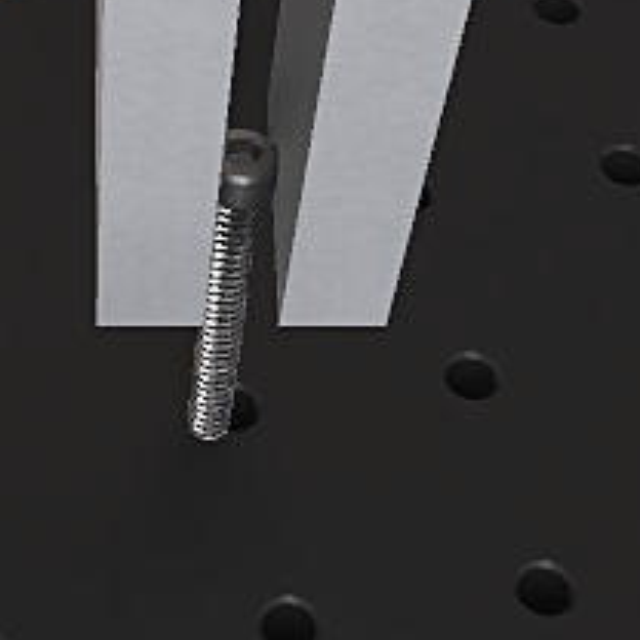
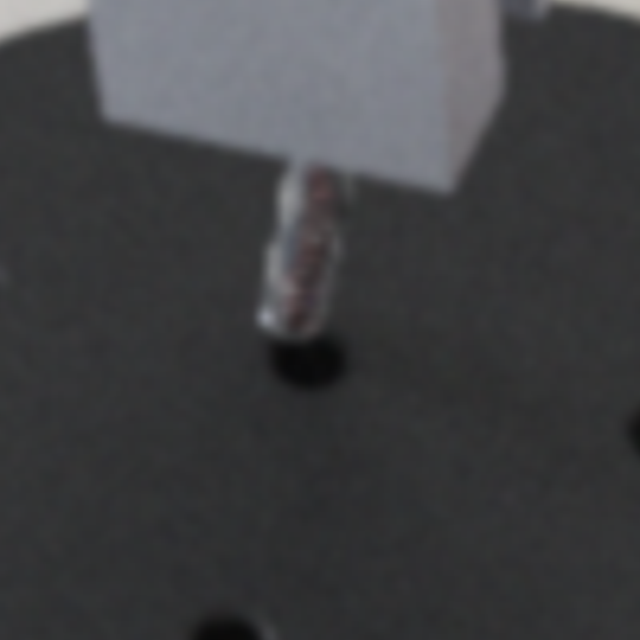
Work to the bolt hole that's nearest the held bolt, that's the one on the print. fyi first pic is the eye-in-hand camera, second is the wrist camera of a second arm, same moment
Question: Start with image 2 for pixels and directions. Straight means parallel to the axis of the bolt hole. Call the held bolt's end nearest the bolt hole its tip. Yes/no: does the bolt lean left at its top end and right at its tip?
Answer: no

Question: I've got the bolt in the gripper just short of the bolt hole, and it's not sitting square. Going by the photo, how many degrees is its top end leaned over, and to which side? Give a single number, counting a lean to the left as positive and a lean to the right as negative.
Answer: -3°

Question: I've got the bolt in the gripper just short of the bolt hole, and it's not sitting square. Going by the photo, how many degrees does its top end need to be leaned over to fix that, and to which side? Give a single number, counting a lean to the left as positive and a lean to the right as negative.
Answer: 3°

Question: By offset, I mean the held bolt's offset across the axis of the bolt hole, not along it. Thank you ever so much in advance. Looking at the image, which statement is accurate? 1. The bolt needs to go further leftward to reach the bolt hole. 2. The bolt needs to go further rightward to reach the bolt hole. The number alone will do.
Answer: 2

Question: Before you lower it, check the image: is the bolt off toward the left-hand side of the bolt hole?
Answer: Yes

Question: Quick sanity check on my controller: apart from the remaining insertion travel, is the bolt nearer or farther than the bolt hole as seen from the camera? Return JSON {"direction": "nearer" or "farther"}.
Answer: {"direction": "farther"}

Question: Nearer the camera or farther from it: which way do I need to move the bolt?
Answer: Nearer the camera.
